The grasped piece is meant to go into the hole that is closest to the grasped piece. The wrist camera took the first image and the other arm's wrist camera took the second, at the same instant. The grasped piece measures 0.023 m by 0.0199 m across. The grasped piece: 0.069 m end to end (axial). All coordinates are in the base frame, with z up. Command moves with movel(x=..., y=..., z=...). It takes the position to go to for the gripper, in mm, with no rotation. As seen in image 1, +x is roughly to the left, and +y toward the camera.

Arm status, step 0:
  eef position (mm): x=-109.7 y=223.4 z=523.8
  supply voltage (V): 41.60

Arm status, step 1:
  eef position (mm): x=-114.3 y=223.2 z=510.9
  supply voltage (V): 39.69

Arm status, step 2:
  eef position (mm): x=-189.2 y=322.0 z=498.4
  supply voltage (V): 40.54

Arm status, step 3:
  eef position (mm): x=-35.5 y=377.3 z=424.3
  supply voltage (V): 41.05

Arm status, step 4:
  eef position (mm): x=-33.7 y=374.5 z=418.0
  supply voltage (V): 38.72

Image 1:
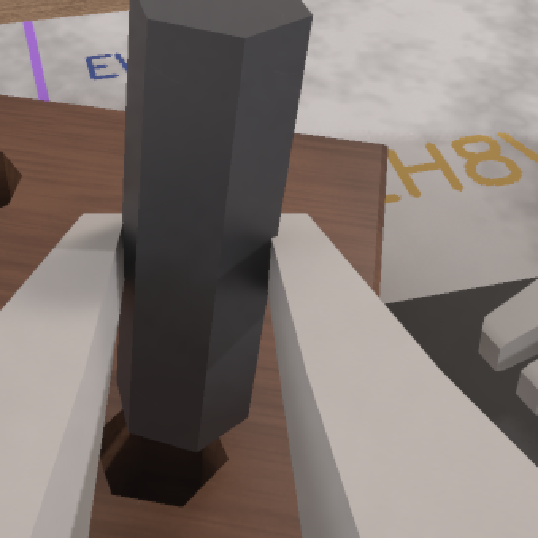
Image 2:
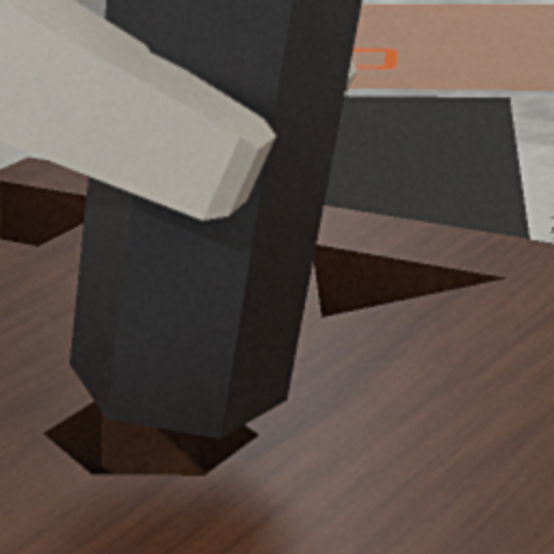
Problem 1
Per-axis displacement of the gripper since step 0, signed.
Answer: x=76.0 y=151.1 z=-105.8

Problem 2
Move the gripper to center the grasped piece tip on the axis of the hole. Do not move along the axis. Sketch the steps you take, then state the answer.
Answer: Now at x=-33.7 y=374.5 z=418.0
Move by x=3.8 y=4.0 z=0.0
x: -33.7 + 3.8 = -29.9
y: 374.5 + 4.0 = 378.5
z: 418.0 + 0.0 = 418.0
Answer: movel(x=-29.9, y=378.5, z=418.0)

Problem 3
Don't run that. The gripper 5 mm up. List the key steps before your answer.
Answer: Now at x=-33.7 y=374.5 z=418.0
Move by x=0.0 y=0.0 z=5.0
x: -33.7 + 0.0 = -33.7
y: 374.5 + 0.0 = 374.5
z: 418.0 + 5.0 = 423.0
Answer: movel(x=-33.7, y=374.5, z=423.0)
